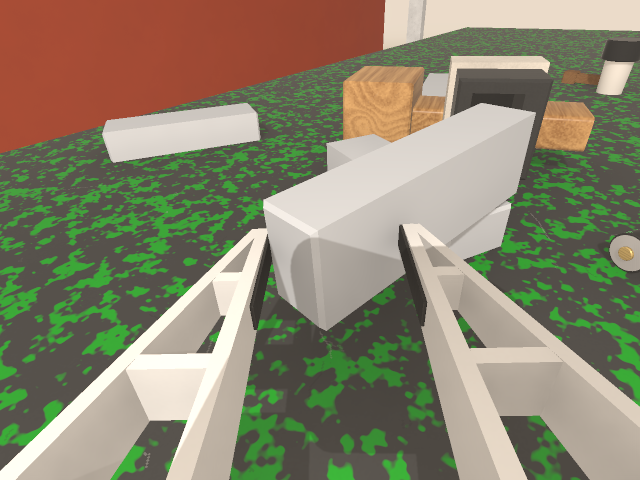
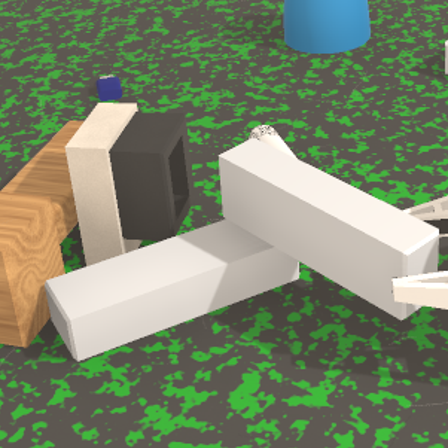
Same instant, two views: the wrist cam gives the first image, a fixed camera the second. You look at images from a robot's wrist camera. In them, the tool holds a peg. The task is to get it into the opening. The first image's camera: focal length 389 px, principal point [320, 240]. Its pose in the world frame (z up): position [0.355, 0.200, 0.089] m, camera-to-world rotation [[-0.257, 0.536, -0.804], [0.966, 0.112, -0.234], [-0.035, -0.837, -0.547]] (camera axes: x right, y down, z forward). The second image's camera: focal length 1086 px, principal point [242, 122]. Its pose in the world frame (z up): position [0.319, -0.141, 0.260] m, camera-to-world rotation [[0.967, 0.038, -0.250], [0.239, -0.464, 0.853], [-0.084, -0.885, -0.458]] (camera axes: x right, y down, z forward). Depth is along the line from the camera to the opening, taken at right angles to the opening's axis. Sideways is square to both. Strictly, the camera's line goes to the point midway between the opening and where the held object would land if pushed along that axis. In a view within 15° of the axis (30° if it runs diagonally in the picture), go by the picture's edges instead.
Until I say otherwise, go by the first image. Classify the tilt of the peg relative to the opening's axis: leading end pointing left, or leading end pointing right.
right
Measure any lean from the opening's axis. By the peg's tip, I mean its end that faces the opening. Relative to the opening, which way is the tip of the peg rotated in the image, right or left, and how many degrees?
Right, 31 degrees
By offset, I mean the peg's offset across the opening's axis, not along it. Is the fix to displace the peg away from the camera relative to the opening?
Yes
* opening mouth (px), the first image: [491, 130]
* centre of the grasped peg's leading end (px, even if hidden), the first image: [500, 147]
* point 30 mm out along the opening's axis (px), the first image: [500, 157]
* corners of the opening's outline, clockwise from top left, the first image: [472, 93], [525, 94], [508, 165], [460, 163]
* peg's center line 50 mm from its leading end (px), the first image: [415, 197]
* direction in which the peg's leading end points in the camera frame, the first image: [0.75, -0.42, 0.51]
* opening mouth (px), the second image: [179, 177]
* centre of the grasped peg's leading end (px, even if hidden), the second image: [236, 176]
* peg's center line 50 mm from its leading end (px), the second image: [325, 223]
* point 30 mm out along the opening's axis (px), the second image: [249, 180]
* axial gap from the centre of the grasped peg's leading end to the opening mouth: 24 mm
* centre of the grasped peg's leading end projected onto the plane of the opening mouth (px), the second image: [179, 173]
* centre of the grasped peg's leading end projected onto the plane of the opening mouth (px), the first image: [493, 127]
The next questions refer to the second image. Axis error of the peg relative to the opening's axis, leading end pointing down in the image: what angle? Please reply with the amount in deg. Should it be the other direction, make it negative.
-19
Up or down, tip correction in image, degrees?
Down 19°
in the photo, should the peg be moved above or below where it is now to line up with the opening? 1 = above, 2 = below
2
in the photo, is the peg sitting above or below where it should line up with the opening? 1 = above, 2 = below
1
